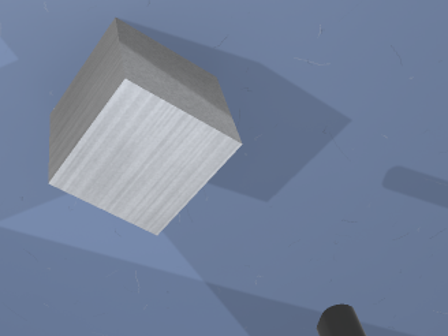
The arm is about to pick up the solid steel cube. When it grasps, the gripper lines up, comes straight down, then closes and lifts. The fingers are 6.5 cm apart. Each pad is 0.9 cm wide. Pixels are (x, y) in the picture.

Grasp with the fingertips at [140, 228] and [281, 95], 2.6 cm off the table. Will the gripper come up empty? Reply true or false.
true
